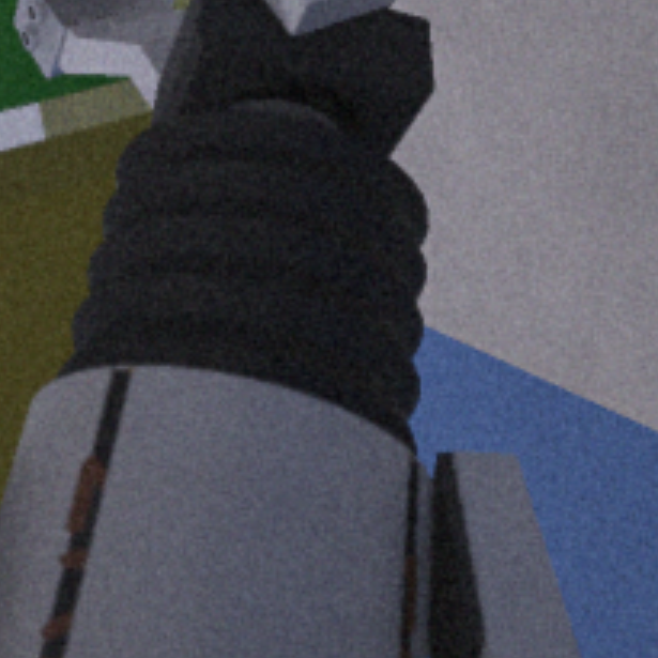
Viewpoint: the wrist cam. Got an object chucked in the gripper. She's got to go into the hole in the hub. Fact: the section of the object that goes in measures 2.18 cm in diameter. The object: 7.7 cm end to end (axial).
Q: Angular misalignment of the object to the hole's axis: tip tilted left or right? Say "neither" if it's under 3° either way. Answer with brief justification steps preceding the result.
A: Tip at [279, 141]
50 mm back along its center line: [222, 481]
If it were straight, that would be at [262, 480]
The difference has a component of 40.8 px left
At about 8.44 px/mm, that's 40.8 / 8.44 = 4.8 mm
Its back end leans asin(4.8 / 50) = 6° that way, so its tip points right
Answer: Right
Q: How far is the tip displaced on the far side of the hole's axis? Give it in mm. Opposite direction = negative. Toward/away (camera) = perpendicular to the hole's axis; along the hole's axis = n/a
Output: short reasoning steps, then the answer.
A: Tip at [279, 141], hole at [293, 133]
Gap along the axis ≈ 4.1 mm
Pushed straight in, it lands at [280, 120]
Its miss has a component of 11.7 px towards the camera
Scale that way ≈ 4.08 px/mm
Offset = 11.7 / 4.08 = 2.9 mm
Answer: -2.9
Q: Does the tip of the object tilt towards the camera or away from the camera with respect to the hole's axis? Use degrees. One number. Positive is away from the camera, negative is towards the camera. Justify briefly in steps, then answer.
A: If it were straight, the object would be seen about 52° from end-on
It's seen about 55° from end-on
Its back end leans 55 - 52 = 3° away from the camera, so its tip points towards the camera
Answer: -3
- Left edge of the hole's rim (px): [216, 128]
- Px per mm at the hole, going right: 6.5
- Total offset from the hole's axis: 3.6 mm
